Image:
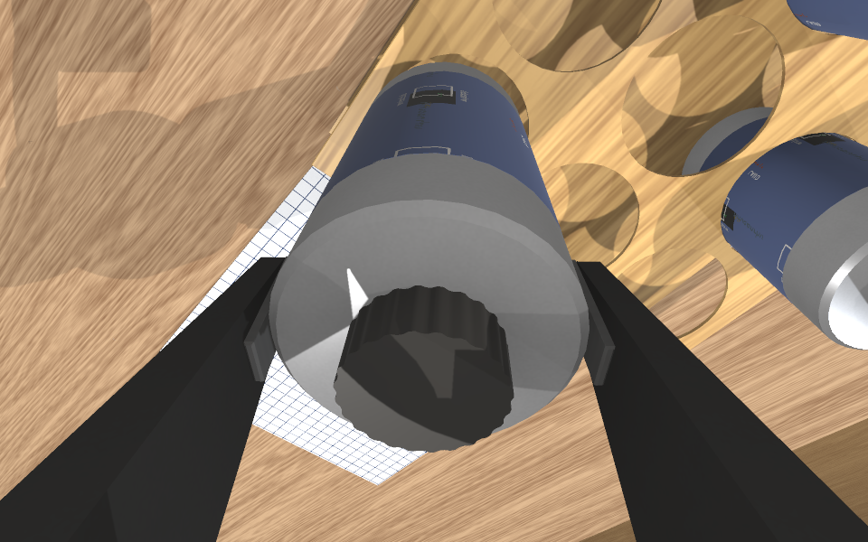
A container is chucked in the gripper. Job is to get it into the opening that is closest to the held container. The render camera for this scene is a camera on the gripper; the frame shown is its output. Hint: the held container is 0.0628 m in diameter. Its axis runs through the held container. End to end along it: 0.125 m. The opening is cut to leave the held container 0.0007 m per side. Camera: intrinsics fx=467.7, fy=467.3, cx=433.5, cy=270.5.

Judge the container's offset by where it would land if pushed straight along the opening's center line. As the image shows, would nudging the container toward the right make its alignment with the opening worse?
No
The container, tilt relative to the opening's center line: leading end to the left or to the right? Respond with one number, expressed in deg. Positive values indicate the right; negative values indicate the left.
3
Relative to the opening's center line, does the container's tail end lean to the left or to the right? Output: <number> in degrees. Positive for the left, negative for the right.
3
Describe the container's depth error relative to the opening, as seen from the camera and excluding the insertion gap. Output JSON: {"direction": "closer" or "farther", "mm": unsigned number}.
{"direction": "closer", "mm": 1}
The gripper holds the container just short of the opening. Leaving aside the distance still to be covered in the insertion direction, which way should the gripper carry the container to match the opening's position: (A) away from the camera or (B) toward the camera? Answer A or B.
A
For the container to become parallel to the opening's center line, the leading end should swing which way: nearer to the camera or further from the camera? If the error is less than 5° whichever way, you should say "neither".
neither
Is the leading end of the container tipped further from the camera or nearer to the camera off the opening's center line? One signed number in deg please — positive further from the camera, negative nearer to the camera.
0
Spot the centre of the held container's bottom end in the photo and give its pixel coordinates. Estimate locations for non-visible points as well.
(442, 146)
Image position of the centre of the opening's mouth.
(453, 136)
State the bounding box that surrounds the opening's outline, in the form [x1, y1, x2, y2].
[377, 53, 528, 204]
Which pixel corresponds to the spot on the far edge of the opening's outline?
(460, 204)
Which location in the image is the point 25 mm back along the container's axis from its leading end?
(440, 171)
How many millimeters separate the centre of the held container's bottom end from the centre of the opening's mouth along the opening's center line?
15 mm
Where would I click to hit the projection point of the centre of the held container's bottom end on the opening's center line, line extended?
(454, 148)
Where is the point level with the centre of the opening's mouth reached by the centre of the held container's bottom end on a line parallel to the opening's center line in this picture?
(441, 134)
